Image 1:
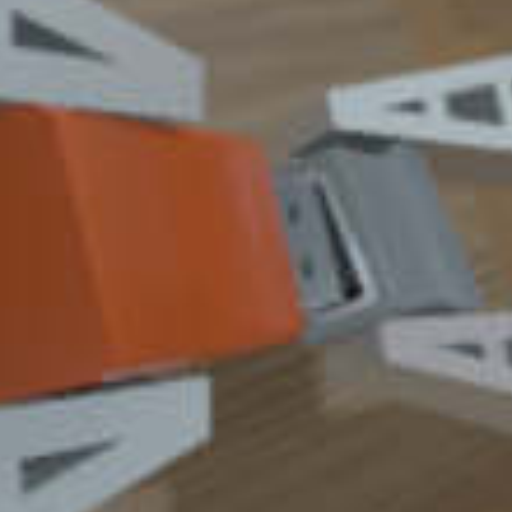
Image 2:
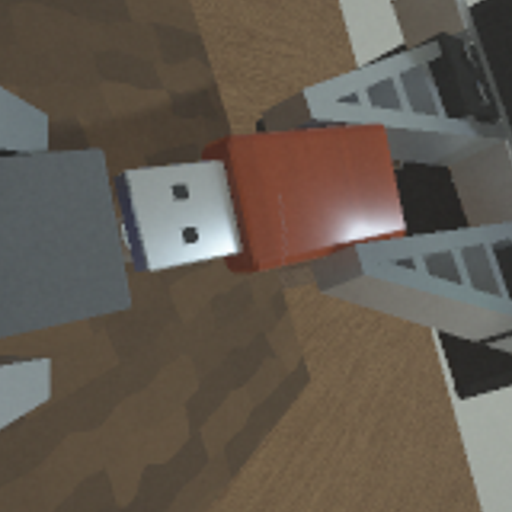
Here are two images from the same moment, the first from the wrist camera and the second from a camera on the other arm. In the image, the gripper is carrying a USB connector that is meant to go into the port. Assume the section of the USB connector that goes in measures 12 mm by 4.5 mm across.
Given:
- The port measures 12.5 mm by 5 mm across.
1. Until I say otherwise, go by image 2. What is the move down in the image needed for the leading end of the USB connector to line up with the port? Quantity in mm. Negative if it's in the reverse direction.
-0.1

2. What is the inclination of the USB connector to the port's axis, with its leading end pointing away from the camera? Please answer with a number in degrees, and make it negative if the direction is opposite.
-2.4

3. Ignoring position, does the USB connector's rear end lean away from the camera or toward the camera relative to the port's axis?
Away

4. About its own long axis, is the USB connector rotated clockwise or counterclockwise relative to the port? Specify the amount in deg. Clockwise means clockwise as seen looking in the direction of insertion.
Clockwise, 8.7°

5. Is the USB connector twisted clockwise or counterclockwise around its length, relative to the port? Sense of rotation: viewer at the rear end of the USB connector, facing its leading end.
Clockwise

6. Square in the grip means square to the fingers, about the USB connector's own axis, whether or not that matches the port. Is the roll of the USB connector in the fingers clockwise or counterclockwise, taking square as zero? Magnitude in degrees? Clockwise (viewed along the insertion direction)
Counterclockwise, 12.2°

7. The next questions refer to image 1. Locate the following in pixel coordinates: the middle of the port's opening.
(318, 247)

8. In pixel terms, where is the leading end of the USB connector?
(305, 246)

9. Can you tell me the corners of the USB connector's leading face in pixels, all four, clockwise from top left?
(267, 191), (314, 180), (344, 301), (297, 312)

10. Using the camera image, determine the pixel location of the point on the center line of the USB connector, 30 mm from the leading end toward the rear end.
(84, 251)

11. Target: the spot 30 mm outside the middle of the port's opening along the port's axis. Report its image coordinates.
(128, 245)

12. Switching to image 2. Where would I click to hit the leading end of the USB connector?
(129, 223)

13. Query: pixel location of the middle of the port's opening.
(105, 226)

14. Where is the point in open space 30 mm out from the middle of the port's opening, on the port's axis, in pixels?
(331, 191)

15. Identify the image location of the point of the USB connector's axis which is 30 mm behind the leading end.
(343, 189)

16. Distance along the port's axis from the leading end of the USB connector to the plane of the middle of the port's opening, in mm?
2.7 mm

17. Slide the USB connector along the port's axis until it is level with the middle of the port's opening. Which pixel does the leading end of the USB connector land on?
(105, 227)

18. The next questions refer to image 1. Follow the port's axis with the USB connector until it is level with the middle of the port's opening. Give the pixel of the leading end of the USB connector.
(318, 246)
